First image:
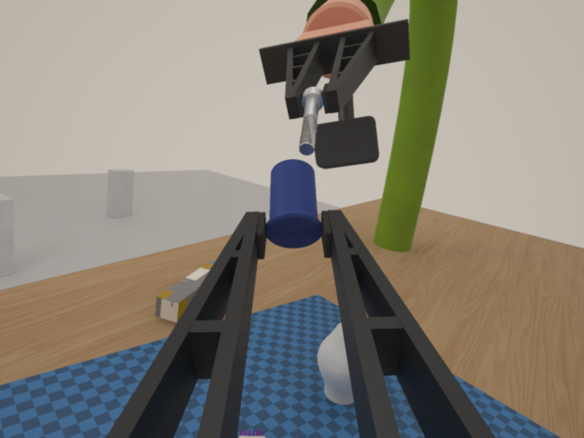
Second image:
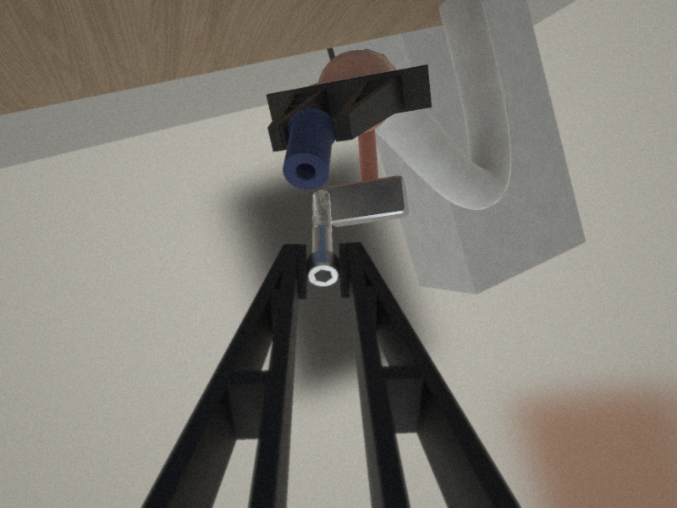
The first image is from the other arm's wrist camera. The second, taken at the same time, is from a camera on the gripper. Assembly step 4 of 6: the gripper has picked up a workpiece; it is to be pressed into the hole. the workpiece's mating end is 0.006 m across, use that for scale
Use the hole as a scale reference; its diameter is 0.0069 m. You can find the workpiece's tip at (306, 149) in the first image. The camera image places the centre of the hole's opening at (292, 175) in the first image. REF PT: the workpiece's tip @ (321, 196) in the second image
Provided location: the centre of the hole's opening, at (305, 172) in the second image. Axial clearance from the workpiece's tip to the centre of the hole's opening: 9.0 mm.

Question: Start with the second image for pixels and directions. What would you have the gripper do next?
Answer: Swing the workpiece's rear end 4.4 degrees left and 7.4 degrees farther from the camera, pivoting on its tip. Shift the workpiece 6.3 mm left and 1.8 mm closer to the camera. Then push it straight in.
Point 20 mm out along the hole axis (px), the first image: (291, 138)
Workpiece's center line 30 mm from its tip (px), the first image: (312, 105)
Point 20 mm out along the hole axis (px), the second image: (299, 212)
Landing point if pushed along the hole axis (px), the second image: (323, 178)
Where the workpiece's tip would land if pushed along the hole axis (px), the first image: (307, 167)

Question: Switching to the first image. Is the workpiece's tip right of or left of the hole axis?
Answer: Right

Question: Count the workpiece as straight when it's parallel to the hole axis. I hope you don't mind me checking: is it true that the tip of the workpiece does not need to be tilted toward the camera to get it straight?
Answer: Yes

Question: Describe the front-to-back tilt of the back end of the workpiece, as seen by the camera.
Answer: Leaning away from the camera
